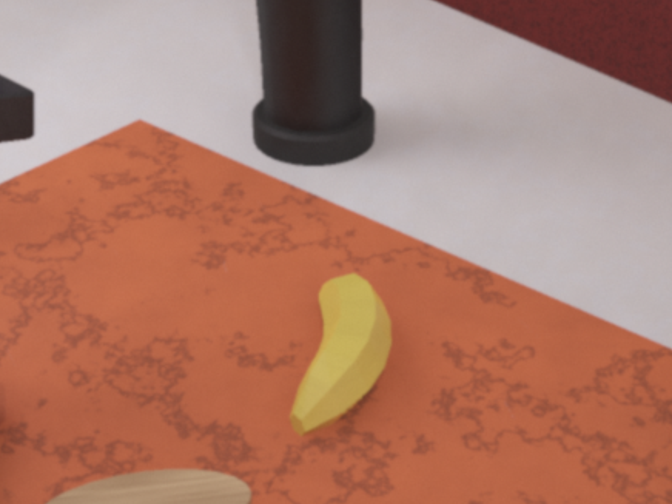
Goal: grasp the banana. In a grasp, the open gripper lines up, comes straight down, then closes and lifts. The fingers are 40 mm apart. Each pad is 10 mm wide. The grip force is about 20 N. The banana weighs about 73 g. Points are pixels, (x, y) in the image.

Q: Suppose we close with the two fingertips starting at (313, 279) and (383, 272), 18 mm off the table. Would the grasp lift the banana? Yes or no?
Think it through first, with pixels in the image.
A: Way in: clear.
The fingers overlap it by 3 mm from their tips.
They only catch its edge, so the first finger pushes it aside.
Answer: No
